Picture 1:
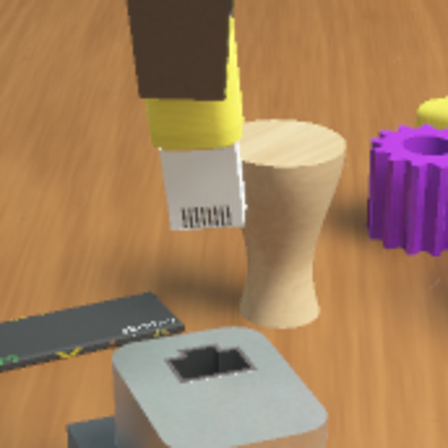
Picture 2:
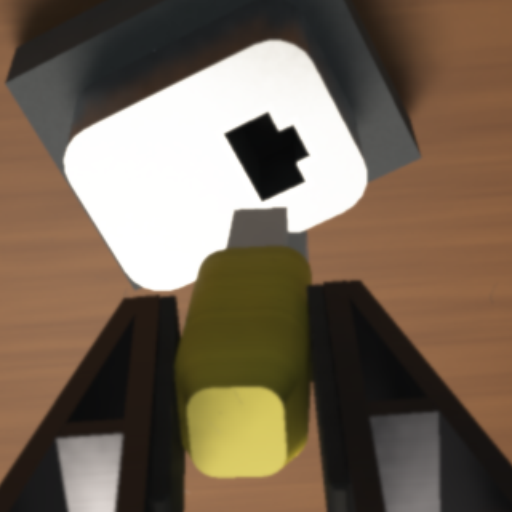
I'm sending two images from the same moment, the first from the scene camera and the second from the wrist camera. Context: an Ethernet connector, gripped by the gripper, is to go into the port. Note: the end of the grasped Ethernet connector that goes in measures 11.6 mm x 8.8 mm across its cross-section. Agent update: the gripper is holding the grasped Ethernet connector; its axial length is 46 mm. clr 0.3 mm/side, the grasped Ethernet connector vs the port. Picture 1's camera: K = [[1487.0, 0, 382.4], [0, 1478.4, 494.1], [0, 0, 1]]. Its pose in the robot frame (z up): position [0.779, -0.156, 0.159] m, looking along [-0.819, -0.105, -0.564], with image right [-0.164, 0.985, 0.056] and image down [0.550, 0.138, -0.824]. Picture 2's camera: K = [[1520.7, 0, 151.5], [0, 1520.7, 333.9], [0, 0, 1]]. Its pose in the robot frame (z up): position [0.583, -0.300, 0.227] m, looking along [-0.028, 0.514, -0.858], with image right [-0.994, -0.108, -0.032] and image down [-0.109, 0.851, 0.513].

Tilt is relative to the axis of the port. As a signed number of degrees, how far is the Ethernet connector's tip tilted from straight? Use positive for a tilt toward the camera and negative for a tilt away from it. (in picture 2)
-6°
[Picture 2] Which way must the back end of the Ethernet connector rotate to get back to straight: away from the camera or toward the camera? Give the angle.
Away from the camera, 6°
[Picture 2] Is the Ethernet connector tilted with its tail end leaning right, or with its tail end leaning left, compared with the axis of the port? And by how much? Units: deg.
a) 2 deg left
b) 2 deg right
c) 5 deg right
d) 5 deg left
d
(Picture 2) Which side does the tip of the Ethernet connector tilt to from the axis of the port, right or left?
Right
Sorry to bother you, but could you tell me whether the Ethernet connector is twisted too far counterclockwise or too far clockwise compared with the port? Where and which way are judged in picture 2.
Clockwise
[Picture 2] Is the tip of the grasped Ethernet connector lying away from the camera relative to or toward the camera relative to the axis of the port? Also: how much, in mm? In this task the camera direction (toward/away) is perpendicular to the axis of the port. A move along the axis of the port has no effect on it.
0 mm
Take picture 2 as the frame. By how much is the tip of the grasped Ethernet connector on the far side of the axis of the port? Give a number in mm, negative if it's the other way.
0
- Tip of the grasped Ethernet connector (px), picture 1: (209, 219)
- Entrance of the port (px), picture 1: (210, 364)
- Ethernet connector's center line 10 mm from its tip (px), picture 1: (201, 162)
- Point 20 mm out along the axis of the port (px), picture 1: (209, 258)
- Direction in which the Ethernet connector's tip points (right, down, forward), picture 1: [0.04, 0.77, 0.63]
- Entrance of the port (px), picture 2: (264, 157)
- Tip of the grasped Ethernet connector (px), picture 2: (263, 250)
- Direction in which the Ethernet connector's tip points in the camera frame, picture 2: [0.12, -0.43, 0.89]
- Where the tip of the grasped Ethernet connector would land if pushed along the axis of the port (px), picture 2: (257, 158)
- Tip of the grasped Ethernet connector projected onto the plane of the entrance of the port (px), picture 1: (210, 367)
